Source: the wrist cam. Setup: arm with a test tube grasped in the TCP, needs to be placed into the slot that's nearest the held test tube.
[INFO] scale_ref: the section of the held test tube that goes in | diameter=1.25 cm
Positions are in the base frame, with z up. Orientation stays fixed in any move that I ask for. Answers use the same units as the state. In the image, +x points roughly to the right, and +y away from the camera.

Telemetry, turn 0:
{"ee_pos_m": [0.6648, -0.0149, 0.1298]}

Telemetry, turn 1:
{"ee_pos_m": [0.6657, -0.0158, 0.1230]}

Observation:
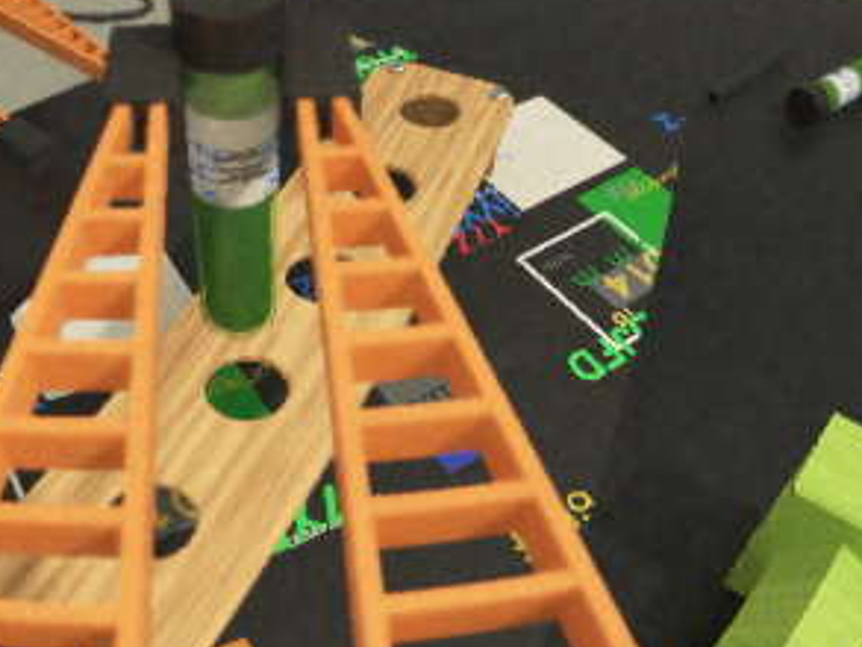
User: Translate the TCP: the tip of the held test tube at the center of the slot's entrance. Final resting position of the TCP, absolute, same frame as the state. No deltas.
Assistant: [0.6663, -0.0117, 0.0979]

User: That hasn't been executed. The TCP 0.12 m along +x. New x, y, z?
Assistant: [0.7857, -0.0158, 0.1230]

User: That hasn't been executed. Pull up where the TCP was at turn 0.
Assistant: [0.6648, -0.0149, 0.1298]

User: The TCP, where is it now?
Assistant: [0.6657, -0.0158, 0.1230]
